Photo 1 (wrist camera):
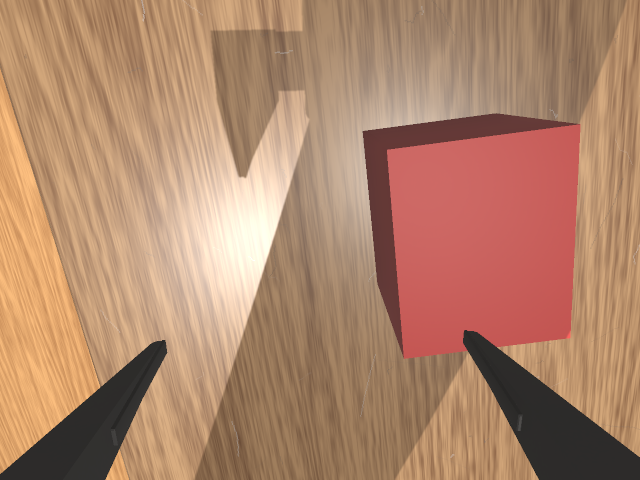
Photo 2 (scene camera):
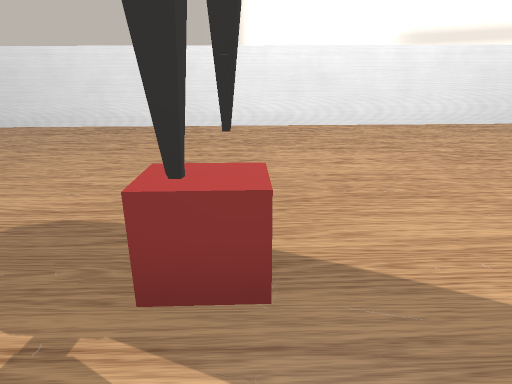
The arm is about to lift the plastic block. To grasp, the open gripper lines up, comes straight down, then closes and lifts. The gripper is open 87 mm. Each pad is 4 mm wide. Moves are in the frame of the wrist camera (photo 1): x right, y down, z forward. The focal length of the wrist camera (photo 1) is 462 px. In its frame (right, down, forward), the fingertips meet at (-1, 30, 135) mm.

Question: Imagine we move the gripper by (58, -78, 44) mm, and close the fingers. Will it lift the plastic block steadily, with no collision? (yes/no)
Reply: no

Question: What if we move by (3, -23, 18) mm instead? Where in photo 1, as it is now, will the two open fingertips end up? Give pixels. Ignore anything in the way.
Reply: (193, 263) and (455, 255)

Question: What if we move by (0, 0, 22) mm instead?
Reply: (188, 331) and (442, 322)

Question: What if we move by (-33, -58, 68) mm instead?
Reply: (142, 178) and (340, 172)

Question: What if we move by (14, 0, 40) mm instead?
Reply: (239, 321) and (468, 314)
